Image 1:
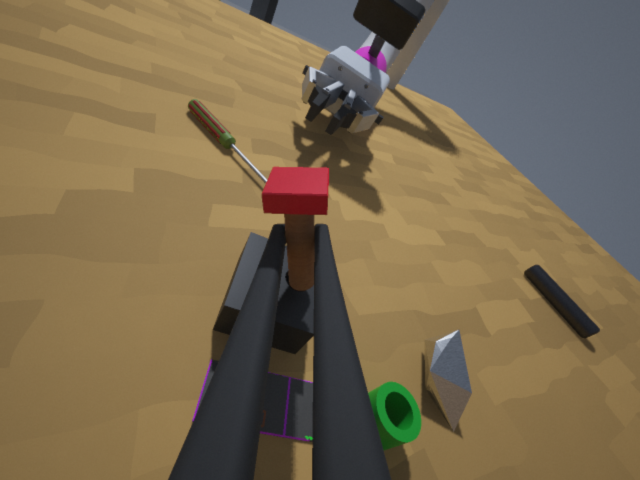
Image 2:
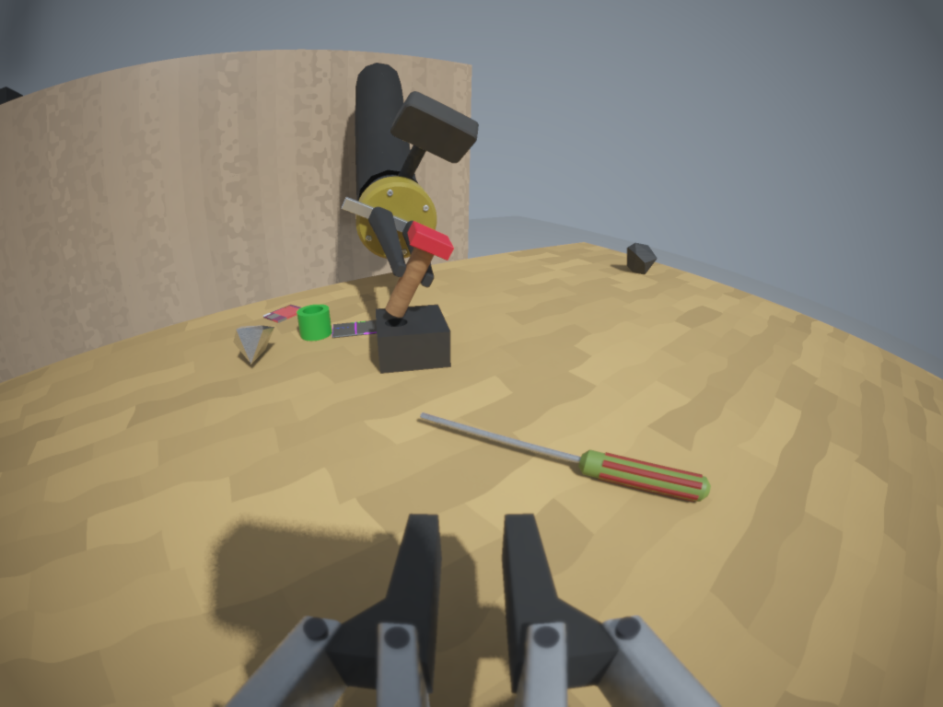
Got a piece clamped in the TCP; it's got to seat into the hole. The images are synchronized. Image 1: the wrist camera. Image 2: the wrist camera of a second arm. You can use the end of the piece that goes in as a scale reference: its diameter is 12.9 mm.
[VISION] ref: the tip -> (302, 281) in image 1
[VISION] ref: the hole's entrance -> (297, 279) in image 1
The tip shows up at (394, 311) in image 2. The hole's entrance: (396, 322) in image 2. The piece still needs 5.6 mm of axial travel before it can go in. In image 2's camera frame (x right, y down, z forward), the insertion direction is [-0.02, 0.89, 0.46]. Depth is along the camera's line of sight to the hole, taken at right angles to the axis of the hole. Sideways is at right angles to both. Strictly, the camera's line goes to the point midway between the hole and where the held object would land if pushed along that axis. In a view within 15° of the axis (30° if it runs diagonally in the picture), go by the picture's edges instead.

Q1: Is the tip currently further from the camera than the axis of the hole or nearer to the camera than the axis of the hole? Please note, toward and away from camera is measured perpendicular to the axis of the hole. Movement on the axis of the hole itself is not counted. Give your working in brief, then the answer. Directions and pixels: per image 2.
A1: Image 2: tip at (394, 311), hole at (396, 322)
Image 1: tip at (302, 281), hole at (297, 279)
Let g be the gap along the axis, d the offset away from image 2's camera, and s the offset to the right in image 2
s ≈ -0.7 mm
In image 2 it looks 7.0 mm out along the axis: 0.92 g + 0.38 d = 7.0
In image 1 it looks 0.6 mm out along the axis: 0.67 g - 0.71 d - 0.24 s = 0.6
Solving: g = 5.7 mm, d = 4.7 mm
Final answer: further

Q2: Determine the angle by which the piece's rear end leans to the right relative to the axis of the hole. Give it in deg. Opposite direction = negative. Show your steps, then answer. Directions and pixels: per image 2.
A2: Tip at (394, 311)
50 mm back along its center line: (428, 242)
If it were straight, that would be at (391, 234)
The difference has a component of 37.2 px to the right
At about 1.67 px/mm, that's 37.2 / 1.67 = 22.3 mm
Its rear end leans asin(22.3 / 50) = 26° that way, so its tip points to the left
Final answer: 26
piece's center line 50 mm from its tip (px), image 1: (298, 193)
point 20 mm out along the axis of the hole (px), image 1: (314, 257)
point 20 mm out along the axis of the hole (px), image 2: (394, 292)
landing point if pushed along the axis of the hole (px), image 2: (395, 319)
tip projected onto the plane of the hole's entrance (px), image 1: (297, 287)
